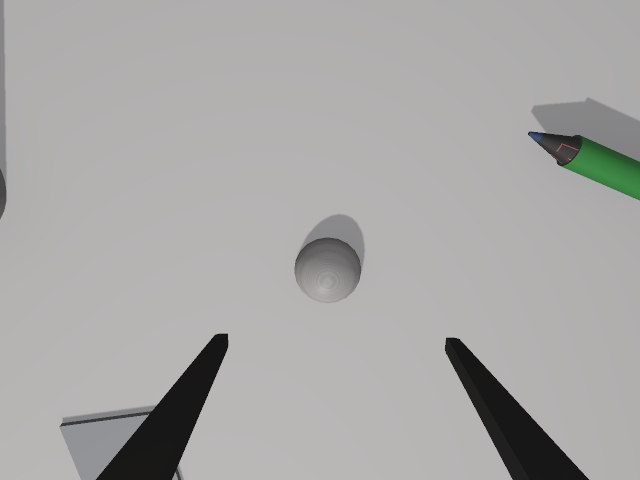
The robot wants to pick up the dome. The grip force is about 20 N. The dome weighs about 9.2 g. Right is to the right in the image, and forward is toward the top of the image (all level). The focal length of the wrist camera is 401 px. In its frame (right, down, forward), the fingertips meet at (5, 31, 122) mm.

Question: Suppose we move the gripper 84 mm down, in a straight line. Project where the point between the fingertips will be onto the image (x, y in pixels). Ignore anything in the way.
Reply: (331, 254)

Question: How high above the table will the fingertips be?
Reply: 28 mm

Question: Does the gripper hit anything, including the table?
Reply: No.

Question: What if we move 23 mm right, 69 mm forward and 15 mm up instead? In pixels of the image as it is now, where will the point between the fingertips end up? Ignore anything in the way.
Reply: (447, 98)

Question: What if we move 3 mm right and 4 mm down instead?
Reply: (345, 334)
